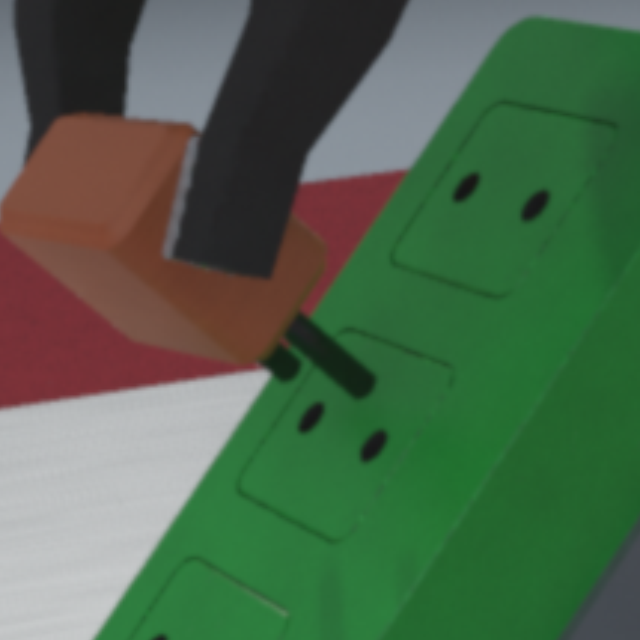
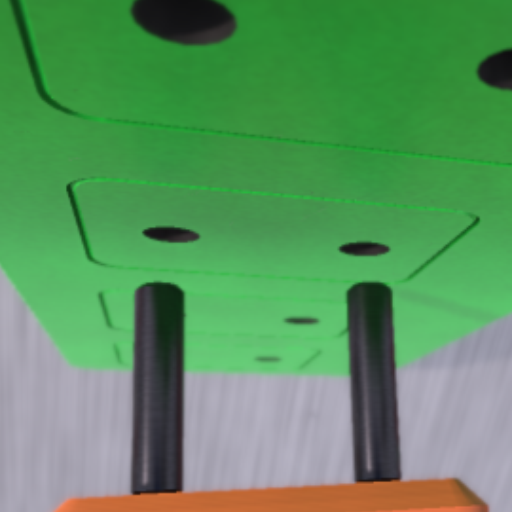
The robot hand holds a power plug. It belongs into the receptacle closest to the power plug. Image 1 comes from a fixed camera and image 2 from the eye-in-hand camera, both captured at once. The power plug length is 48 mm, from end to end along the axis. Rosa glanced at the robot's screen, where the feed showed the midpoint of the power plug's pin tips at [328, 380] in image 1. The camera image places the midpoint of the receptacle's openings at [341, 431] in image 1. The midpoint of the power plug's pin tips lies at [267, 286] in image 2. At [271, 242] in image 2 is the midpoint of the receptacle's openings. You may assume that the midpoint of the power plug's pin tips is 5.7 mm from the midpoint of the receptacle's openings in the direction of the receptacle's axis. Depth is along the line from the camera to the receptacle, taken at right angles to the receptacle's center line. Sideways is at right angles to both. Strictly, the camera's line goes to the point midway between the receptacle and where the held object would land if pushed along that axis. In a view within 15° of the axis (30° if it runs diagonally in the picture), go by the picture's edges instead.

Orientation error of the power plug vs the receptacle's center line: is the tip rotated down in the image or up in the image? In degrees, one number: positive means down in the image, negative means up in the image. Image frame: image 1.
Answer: 3
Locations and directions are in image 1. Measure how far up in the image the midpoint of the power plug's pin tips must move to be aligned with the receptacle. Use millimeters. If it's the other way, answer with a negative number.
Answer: -4.5
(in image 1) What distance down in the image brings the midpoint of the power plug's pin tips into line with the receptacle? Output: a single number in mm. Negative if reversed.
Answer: 4.5
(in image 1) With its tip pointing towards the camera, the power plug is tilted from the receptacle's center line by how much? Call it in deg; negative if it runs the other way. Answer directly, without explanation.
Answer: -2
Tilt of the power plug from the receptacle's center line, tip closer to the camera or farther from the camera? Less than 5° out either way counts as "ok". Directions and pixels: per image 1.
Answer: ok
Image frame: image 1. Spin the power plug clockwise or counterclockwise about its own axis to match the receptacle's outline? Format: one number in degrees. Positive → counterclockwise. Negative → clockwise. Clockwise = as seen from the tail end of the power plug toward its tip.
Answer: -6
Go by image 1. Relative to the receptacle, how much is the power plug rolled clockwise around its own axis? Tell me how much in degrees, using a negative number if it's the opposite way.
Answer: -6
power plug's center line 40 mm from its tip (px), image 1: [125, 207]
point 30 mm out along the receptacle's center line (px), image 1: [183, 313]
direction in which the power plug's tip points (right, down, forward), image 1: [0.69, 0.55, 0.47]
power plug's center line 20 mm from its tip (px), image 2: [270, 507]
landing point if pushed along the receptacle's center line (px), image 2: [268, 227]
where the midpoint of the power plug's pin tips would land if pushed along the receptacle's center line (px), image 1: [357, 402]
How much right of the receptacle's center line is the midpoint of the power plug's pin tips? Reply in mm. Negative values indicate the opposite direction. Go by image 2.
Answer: -0.3
